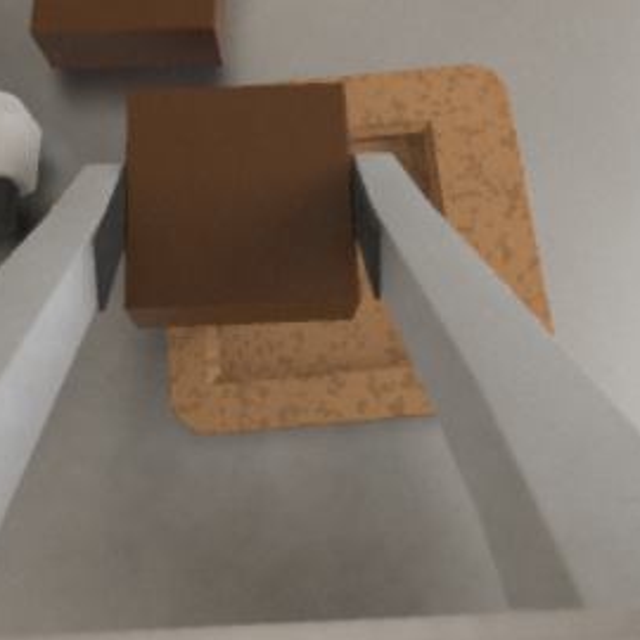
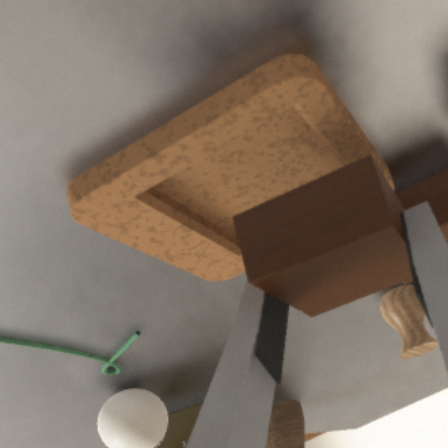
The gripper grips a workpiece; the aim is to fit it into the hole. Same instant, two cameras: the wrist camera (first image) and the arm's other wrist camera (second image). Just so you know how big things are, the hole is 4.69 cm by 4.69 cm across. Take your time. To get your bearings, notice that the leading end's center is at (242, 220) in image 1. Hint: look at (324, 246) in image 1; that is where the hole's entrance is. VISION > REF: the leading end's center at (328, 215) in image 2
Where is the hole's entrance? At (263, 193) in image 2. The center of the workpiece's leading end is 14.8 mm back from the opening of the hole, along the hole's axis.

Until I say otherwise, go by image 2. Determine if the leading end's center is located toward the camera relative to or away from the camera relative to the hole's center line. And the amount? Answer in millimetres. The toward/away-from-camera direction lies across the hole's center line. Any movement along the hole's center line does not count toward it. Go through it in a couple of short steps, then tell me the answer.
Image 2: leading end at (328, 215), hole at (263, 193)
Image 1: leading end at (242, 220), hole at (324, 246)
Let g be the gap along the axis, d the offset away from image 2's camera, and s the offset to the right in image 2
s ≈ 15.7 mm
In image 2 it looks 10.8 mm out along the axis: 0.84 g + 0.55 d - 0.03 s = 10.8
In image 1 it looks 4.7 mm out along the axis: 0.24 g + 0.95 d + 0.21 s = 4.7
Solving: g = 14.9 mm, d = -2.3 mm
Answer: 2.3 mm toward
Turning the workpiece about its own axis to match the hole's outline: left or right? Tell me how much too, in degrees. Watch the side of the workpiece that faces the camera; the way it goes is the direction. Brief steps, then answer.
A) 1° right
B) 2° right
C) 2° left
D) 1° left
Across its leading end, its midline runs from (268, 240) to (390, 188)
Matched to the hole, that would run from (270, 241) to (389, 187)
So it's rolled about 2° right
Answer: C
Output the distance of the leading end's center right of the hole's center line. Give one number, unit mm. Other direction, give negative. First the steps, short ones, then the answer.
Leading end at (328, 215), hole at (263, 193)
Gap along the axis ≈ 14.8 mm
Pushed straight in, it lands at (313, 172)
Its miss has a component of 53.4 px right
Scale that way ≈ 3.4 px/mm
Offset = 53.4 / 3.4 = 15.7 mm
Answer: 15.7
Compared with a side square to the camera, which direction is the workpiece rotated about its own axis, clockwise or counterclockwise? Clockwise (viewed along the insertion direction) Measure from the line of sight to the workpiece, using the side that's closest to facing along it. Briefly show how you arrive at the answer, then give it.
Across its leading end, its midline runs from (268, 240) to (390, 188)
Square to the camera, that would run from (263, 234) to (392, 196)
So it's rolled about 14° counterclockwise
Answer: counterclockwise
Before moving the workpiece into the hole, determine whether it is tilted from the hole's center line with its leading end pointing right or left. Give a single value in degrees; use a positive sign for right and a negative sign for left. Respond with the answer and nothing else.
3
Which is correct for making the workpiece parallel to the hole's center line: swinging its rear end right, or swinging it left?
right
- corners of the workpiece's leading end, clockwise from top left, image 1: (142, 130), (335, 123), (349, 317), (141, 326)
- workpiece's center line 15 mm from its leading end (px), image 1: (239, 198)
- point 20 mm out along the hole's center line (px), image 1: (324, 220)
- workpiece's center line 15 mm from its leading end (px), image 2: (341, 261)
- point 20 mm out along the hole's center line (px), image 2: (282, 251)
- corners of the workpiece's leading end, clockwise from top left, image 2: (234, 215), (369, 154), (407, 215), (296, 261)
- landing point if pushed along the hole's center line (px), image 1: (247, 239)
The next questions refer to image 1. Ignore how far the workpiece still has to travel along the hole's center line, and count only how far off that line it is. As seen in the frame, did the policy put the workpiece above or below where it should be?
Above
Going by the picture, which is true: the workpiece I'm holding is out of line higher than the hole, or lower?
higher
